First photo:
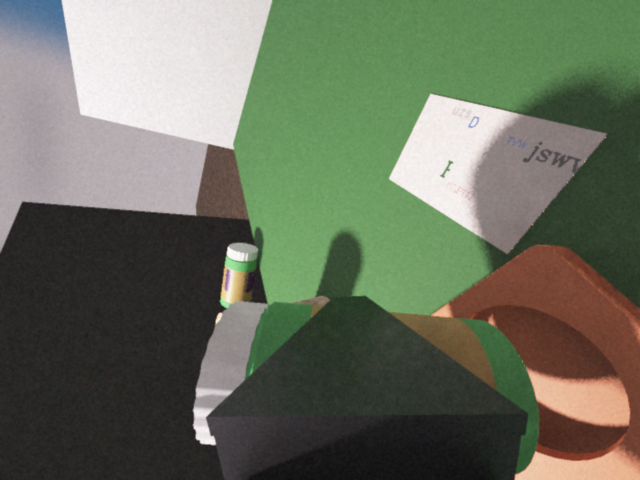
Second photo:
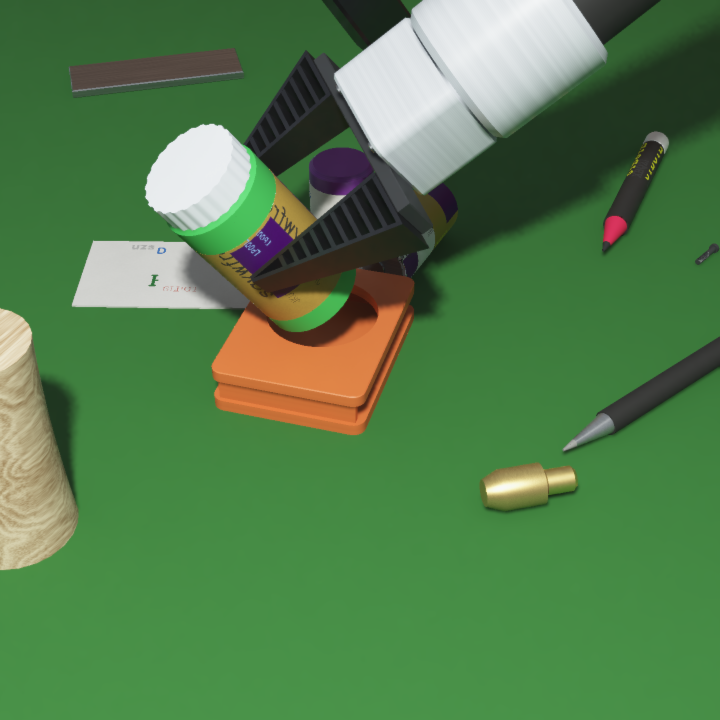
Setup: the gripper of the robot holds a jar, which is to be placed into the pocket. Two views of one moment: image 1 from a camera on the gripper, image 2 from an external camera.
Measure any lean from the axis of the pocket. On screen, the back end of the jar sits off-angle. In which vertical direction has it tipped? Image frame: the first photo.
Up

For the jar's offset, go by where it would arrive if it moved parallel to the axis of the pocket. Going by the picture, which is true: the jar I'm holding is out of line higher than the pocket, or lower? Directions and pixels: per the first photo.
lower

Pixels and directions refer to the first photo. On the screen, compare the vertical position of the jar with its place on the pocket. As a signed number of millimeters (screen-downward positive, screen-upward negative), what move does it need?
-1.9 mm

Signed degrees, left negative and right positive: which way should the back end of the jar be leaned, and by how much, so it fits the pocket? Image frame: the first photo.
+34°

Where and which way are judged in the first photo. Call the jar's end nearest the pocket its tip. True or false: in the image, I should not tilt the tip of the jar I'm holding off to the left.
False

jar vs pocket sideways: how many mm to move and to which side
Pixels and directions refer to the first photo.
4.9 mm, right
